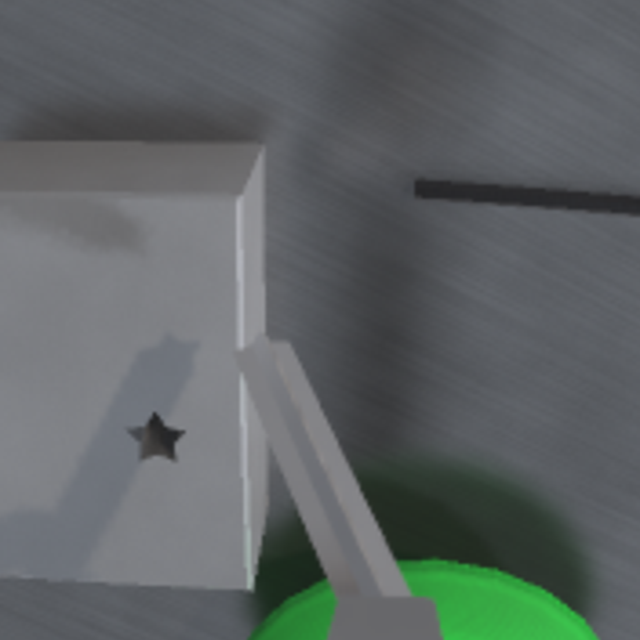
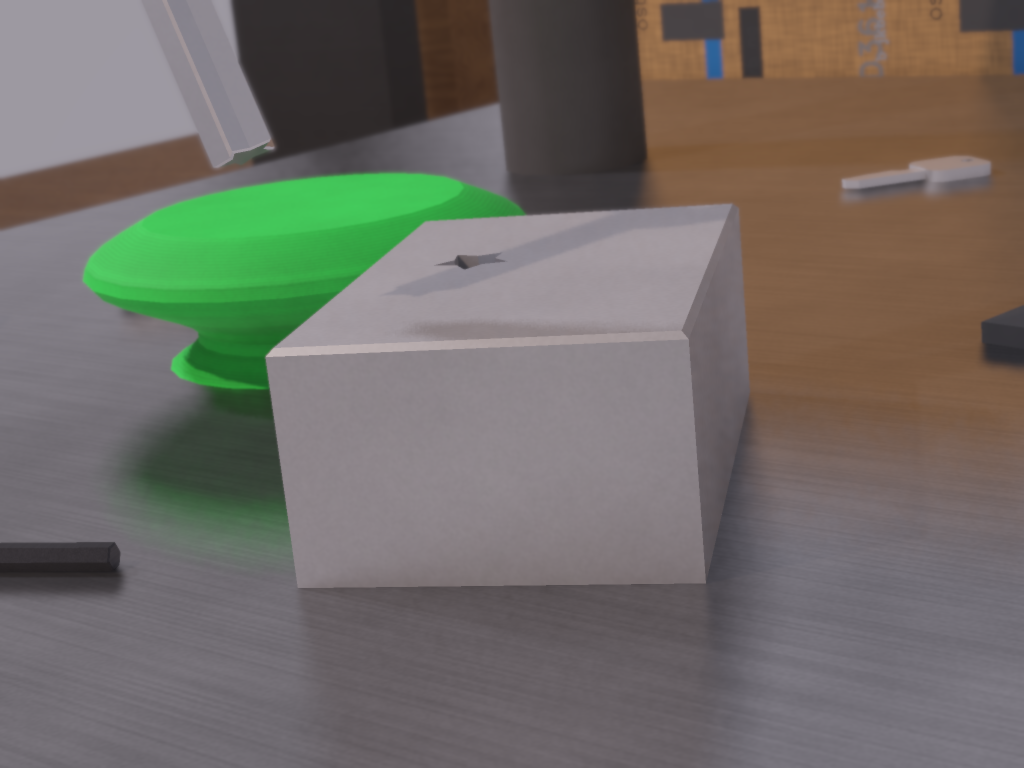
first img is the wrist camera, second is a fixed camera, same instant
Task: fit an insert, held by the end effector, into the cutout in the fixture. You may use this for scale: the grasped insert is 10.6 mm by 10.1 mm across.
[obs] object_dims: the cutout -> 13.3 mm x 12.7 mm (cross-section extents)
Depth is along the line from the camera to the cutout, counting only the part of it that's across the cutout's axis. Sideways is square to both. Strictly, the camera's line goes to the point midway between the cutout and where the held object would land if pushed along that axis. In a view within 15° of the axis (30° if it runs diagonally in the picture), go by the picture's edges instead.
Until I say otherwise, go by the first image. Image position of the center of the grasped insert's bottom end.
(260, 352)
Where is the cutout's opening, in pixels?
(156, 439)
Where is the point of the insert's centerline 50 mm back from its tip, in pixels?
(350, 554)
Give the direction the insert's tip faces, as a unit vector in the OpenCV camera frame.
[-0.37, -0.64, 0.67]
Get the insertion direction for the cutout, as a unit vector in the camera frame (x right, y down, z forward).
[-0.02, -0.47, 0.88]
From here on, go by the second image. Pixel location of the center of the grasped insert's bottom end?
(247, 155)
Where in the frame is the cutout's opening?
(473, 260)
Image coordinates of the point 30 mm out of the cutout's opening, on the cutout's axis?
(455, 87)
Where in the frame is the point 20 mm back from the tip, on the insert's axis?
(196, 39)
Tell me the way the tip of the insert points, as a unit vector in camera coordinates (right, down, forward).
[0.40, 0.91, -0.05]
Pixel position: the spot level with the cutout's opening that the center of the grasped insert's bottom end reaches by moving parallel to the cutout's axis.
(269, 316)
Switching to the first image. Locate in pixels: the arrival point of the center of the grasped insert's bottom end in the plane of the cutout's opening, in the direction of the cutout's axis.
(275, 297)
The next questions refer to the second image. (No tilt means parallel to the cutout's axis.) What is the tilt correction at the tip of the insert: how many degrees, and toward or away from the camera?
20.2° away from the camera
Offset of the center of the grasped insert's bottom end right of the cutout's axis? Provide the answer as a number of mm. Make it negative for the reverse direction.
-34.6
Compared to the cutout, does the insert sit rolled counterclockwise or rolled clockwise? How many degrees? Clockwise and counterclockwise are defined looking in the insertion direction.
counterclockwise, 0.8°
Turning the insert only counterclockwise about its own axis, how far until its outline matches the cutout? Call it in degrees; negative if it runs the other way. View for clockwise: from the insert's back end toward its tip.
-0.8
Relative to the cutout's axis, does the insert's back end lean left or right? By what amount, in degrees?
left, 16.5°
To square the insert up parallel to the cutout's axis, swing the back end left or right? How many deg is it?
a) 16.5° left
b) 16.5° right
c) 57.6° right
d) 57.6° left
b
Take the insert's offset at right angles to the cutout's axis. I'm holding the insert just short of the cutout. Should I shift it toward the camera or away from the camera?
I should shift it away from the camera.
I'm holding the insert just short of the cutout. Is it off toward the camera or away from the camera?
It's off toward the camera.
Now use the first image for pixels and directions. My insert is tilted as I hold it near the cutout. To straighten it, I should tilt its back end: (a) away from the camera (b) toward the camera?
b
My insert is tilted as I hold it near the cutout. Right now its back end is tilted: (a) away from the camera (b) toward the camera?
a
